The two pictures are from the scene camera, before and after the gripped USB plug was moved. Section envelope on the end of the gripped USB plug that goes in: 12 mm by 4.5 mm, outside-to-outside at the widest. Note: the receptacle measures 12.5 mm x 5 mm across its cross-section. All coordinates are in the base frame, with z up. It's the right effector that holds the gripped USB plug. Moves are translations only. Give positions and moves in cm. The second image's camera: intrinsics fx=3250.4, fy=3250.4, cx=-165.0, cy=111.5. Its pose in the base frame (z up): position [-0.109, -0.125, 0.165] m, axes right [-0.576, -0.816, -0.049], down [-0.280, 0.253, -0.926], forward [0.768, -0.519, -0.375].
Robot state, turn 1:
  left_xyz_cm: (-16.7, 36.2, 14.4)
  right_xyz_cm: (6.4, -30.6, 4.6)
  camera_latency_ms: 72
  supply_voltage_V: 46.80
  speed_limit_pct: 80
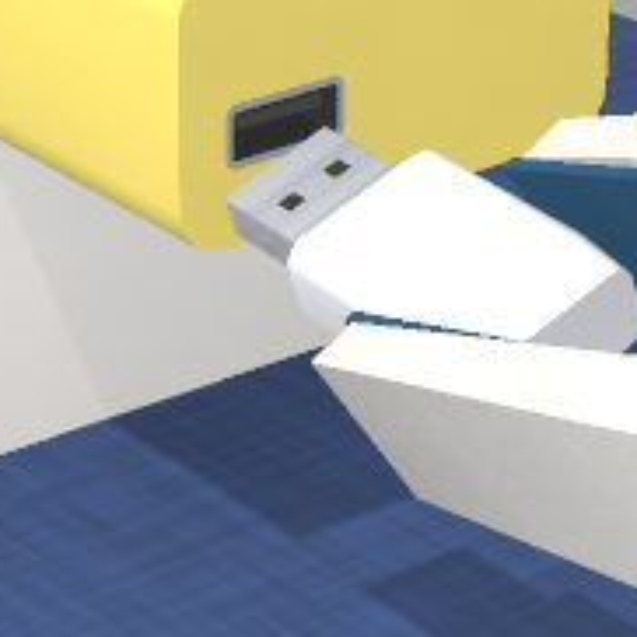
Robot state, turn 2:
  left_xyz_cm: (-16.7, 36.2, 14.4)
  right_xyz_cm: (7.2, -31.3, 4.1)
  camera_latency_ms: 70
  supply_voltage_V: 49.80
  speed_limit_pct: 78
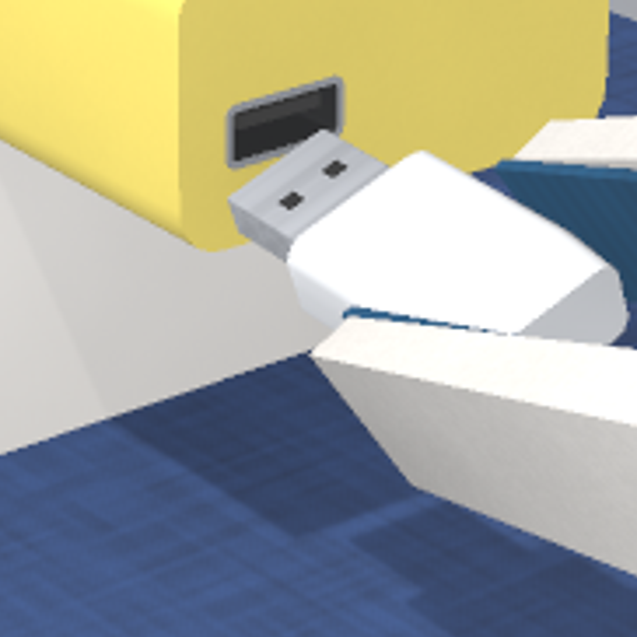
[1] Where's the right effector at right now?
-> (7.2, -31.3, 4.1)
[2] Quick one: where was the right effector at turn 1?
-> (6.4, -30.6, 4.6)
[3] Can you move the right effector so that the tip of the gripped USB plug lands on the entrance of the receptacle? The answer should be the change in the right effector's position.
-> (0.3, -0.4, 0.4)
